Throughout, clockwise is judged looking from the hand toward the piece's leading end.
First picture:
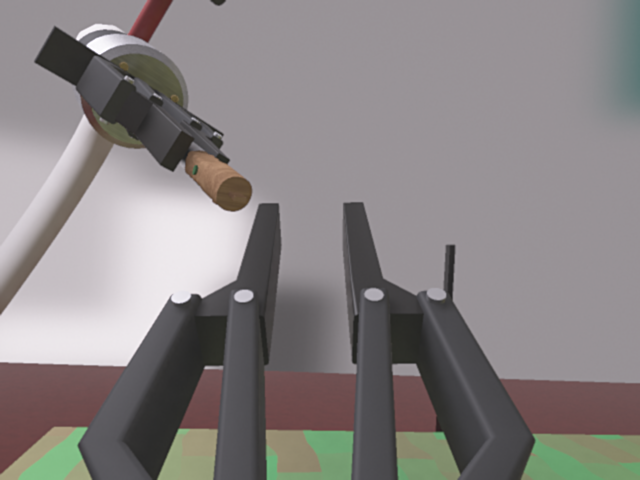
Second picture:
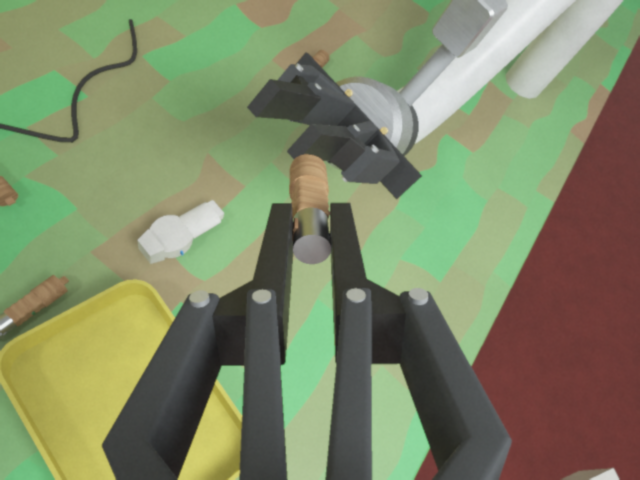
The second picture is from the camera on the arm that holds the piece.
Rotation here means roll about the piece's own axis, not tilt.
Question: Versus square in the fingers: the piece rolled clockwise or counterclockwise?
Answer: Clockwise
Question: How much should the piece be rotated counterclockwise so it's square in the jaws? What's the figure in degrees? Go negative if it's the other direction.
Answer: +17
